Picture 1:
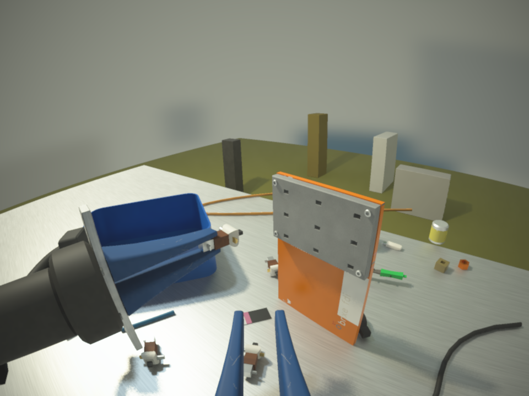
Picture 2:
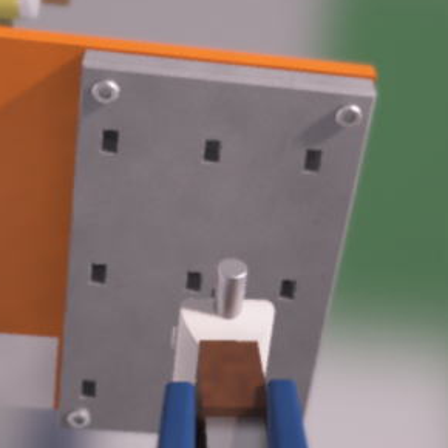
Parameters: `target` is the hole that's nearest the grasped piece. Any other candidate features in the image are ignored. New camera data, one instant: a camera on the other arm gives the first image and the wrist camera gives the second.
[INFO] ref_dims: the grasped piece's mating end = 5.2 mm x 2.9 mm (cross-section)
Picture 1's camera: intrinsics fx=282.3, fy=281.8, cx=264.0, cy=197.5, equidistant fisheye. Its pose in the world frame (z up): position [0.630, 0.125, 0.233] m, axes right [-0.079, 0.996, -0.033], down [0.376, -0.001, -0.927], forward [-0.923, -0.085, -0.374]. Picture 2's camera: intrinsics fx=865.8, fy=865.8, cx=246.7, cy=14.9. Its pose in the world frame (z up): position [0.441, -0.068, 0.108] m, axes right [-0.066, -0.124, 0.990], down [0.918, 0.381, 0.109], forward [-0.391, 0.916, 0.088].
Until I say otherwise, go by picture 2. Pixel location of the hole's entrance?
[212, 151]

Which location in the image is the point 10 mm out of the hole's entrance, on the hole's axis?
[212, 177]

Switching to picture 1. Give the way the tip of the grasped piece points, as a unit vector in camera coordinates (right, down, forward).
[0.77, -0.21, 0.60]

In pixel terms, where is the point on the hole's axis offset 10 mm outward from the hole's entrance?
[278, 218]

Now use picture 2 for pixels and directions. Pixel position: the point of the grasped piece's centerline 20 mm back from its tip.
[227, 389]

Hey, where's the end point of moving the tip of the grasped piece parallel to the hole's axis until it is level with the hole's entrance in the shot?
[216, 143]

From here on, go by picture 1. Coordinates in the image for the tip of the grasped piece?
[241, 231]

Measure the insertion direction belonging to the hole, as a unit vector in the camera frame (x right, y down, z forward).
[0.75, -0.27, 0.61]

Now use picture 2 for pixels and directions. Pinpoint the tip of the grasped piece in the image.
[218, 299]

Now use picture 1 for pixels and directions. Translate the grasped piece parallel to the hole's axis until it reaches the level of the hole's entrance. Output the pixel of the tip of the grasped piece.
[284, 213]

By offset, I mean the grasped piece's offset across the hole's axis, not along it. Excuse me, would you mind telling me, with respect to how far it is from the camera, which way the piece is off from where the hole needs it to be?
Too far from the camera

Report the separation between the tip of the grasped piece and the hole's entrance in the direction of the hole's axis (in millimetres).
50.0

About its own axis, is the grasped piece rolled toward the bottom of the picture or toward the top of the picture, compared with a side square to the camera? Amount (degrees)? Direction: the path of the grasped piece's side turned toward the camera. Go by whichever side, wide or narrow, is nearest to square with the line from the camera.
Hard to tell from this view: probably between 9.0° up and 55.0° down. I'd look again from closer, or from another side.

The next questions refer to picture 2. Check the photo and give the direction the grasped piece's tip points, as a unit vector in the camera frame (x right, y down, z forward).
[-0.09, -0.37, 0.92]

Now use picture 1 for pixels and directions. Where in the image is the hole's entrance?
[286, 214]

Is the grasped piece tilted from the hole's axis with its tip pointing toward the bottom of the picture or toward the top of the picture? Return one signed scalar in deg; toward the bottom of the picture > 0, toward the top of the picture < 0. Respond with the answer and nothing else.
3.6

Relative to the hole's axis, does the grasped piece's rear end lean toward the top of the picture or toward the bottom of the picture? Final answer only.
Up
